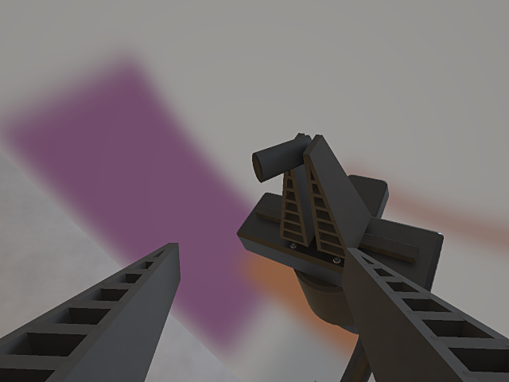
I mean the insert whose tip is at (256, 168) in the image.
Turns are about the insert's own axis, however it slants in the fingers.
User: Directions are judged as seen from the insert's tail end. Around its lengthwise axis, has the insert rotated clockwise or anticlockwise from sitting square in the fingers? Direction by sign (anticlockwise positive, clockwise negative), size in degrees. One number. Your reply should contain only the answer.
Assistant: -16

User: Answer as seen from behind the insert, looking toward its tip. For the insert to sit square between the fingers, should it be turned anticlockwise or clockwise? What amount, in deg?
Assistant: anticlockwise, 16 deg

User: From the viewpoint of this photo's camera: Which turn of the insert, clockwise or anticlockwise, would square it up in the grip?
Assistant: clockwise

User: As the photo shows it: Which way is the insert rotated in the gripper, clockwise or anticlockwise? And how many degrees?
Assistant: anticlockwise, 16 deg
